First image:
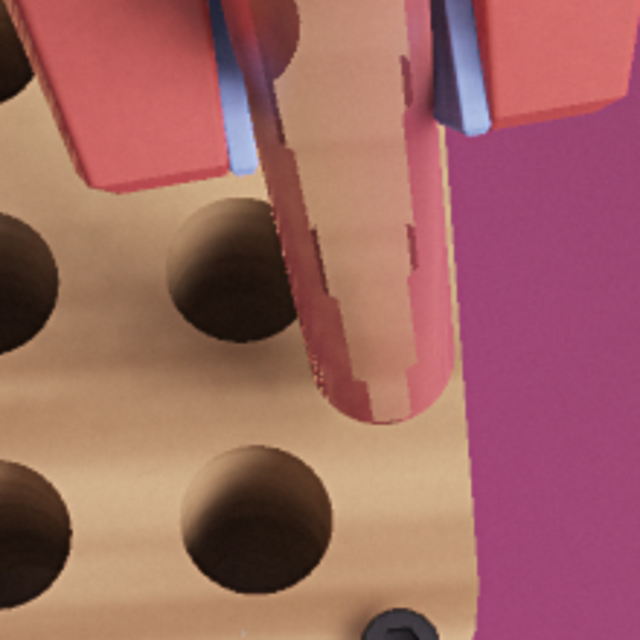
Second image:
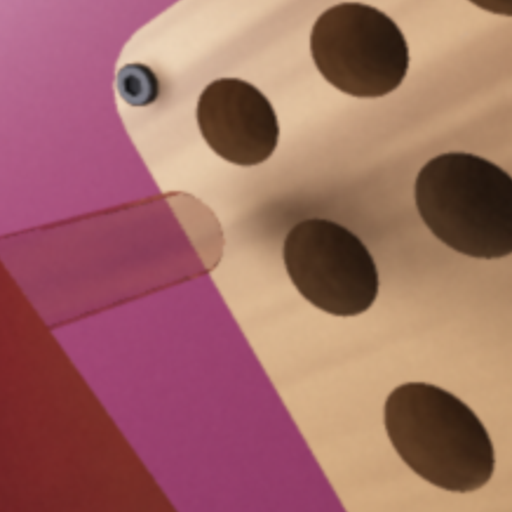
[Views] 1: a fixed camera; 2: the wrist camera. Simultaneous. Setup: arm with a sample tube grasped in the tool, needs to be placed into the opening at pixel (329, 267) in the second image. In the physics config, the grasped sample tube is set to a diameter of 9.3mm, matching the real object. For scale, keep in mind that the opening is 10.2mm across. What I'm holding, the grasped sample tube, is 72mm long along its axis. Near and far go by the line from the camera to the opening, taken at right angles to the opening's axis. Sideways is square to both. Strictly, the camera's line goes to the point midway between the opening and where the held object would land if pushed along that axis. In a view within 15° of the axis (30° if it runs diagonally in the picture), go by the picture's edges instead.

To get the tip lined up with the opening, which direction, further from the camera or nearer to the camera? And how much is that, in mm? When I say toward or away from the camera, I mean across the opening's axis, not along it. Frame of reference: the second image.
9.2 mm nearer

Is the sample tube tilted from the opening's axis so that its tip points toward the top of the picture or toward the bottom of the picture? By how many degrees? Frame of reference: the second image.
1° down
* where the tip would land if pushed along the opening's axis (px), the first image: (378, 388)
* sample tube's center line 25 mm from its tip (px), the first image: (363, 237)
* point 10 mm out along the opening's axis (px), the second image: (280, 288)

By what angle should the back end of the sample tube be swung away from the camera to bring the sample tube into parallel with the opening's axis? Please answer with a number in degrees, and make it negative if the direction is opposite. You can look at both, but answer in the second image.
5
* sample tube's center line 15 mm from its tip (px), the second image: (114, 254)
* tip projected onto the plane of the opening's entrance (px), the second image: (223, 219)
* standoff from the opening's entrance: 7.2 mm
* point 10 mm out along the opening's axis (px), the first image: (240, 221)
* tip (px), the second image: (187, 232)
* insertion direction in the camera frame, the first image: [-0.03, 0.18, 0.98]
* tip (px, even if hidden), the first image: (382, 358)
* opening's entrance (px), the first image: (240, 269)
